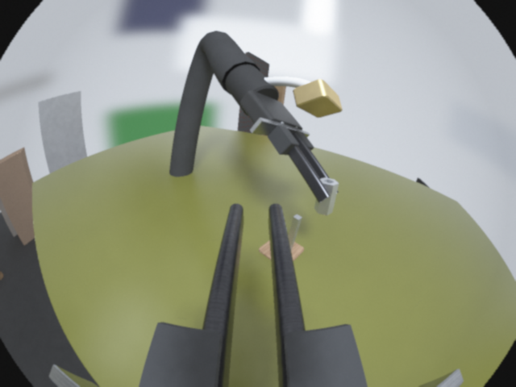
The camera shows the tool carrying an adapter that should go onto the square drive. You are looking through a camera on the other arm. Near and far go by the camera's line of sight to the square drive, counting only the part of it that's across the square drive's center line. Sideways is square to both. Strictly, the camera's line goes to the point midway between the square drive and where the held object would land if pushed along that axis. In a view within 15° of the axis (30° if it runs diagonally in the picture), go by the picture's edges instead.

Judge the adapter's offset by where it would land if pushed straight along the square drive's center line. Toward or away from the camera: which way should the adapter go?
Away from the camera
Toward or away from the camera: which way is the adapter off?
Toward the camera
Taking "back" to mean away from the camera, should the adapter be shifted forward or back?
back
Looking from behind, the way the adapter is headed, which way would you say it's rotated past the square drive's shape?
Clockwise.
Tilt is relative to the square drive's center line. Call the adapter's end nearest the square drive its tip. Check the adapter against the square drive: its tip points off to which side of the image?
Right
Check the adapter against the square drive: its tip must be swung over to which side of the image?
Left
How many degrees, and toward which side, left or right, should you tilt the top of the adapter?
6 degrees, right
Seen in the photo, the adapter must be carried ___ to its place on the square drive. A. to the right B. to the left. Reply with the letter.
B
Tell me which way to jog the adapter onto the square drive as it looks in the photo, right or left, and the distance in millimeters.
Left, 30 millimeters
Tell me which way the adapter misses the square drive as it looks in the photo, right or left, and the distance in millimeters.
Right, 30 millimeters
